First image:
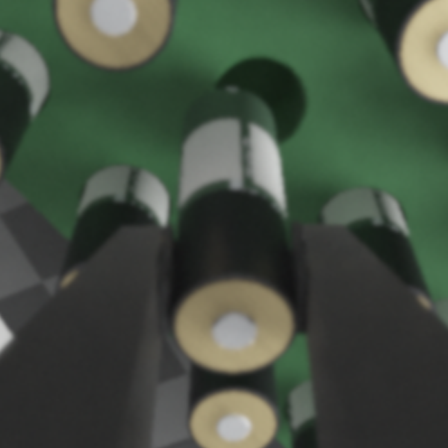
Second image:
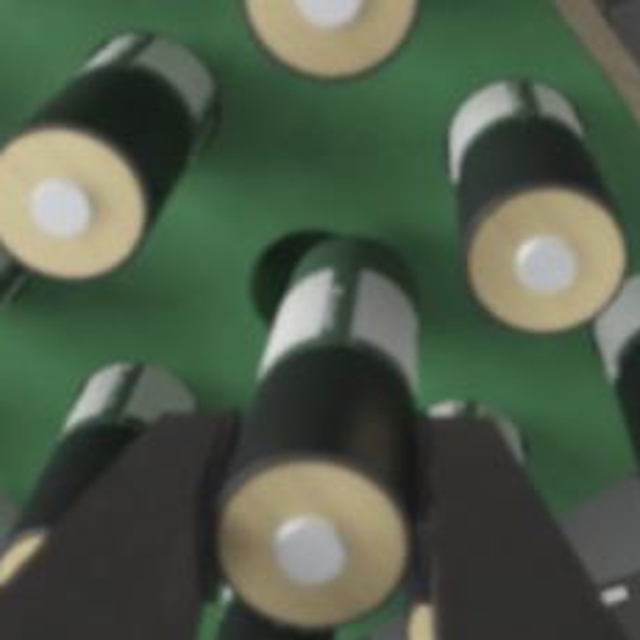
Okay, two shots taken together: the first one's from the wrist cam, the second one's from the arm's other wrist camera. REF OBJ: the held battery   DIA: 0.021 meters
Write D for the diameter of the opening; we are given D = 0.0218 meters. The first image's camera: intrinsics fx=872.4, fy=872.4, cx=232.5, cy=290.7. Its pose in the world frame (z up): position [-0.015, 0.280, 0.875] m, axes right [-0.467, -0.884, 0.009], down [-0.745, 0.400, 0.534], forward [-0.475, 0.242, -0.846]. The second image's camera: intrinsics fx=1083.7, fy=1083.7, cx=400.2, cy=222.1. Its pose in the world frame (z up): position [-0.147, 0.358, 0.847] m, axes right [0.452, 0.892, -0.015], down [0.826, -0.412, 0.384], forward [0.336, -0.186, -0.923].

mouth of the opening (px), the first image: [258, 104]
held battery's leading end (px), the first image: [228, 130]
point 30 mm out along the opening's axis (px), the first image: [263, 155]
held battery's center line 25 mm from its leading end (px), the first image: [229, 186]
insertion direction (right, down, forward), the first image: [-0.01, -0.53, 0.85]
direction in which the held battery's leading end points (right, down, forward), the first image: [-0.02, -0.61, 0.79]
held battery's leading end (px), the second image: [354, 295]
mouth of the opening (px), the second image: [316, 290]
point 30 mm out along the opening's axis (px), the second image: [298, 381]
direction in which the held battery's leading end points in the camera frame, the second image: [0.02, -0.30, 0.95]
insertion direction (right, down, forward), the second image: [0.01, -0.38, 0.92]
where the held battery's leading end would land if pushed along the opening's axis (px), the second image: [357, 274]
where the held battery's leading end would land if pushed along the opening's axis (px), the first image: [228, 117]
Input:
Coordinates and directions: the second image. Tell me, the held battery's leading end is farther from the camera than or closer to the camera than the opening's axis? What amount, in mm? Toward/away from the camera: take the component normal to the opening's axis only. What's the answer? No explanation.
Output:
4.2 mm closer
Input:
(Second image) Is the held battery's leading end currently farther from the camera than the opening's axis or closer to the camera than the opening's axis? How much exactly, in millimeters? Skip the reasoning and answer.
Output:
4.2 mm closer
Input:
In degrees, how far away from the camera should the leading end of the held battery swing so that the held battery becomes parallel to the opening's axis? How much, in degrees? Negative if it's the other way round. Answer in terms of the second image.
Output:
-5
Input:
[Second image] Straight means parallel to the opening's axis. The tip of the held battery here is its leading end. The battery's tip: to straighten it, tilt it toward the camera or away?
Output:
Toward, by 5°.
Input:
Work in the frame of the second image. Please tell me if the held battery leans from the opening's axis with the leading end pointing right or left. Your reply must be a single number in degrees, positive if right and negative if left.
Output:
1
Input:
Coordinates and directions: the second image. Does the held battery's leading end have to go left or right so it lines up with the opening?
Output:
left
